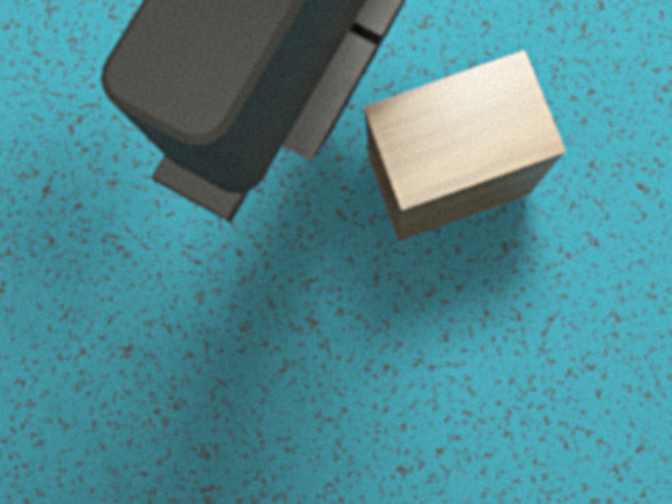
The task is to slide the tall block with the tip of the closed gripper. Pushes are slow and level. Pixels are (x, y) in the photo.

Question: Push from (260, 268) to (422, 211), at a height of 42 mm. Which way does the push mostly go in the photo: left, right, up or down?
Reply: right

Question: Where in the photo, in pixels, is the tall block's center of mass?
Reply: (455, 155)

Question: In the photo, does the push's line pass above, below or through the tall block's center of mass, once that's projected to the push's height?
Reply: Below it

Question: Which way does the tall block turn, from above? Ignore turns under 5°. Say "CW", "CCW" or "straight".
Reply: CCW
